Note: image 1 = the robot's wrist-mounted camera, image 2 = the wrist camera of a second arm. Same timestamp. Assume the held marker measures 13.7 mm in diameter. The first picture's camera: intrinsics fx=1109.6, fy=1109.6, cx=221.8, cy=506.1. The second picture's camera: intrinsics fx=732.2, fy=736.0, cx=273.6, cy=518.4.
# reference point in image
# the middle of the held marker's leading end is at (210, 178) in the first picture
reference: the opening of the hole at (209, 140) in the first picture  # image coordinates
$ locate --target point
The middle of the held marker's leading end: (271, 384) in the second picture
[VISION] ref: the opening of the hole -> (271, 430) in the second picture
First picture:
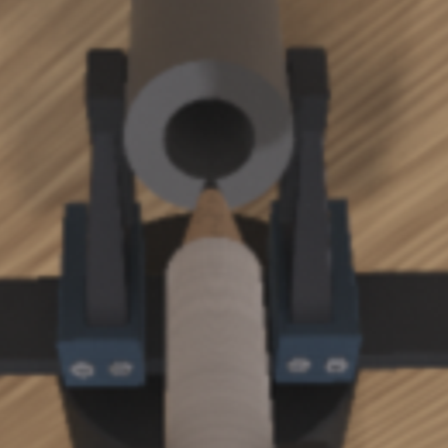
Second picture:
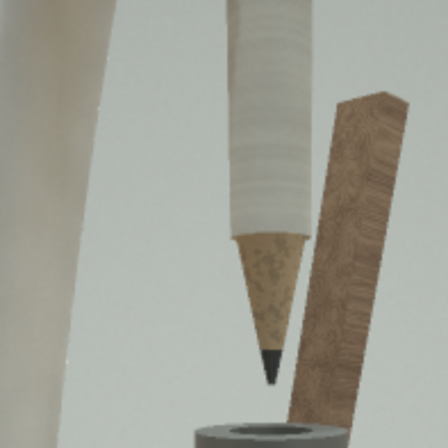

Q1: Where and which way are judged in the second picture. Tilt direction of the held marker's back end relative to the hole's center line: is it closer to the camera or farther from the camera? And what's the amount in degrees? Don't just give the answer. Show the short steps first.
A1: Leading end at (271, 384)
50 mm back along its center line: (270, 68)
If it were straight, that would be at (270, 68)
The difference has a component of 0.1 px closer to the camera
At about 2.32 px/mm, that's 0.1 / 2.32 = 0.0 mm
Its back end leans asin(0.0 / 50) = 0° that way
So: 0°
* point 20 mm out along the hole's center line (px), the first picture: (211, 214)
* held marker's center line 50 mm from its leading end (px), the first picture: (217, 400)
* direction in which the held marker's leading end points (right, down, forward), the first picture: [-0.03, -0.77, 0.63]
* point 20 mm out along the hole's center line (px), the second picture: (271, 315)
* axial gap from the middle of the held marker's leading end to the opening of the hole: 8.1 mm
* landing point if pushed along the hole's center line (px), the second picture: (271, 431)
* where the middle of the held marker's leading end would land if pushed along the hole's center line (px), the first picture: (209, 149)
